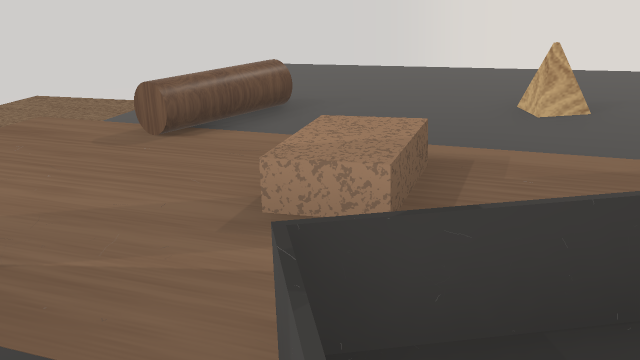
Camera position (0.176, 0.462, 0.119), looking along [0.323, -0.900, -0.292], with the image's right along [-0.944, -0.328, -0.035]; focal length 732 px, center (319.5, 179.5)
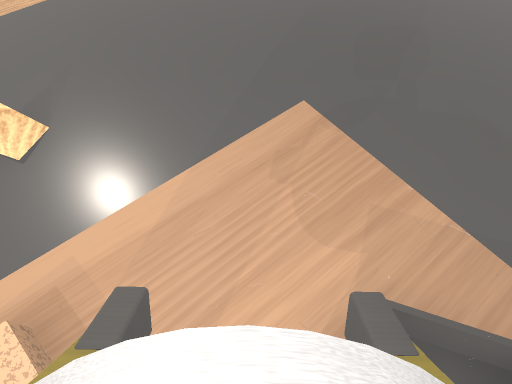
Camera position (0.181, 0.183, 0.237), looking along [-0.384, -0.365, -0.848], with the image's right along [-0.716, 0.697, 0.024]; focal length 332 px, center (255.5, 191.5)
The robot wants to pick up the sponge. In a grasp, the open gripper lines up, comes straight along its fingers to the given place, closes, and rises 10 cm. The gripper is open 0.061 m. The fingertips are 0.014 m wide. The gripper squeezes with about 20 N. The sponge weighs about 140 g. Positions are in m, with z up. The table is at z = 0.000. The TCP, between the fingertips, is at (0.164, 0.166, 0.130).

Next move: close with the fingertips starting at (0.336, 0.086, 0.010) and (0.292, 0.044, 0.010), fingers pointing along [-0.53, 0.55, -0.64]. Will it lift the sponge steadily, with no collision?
No.
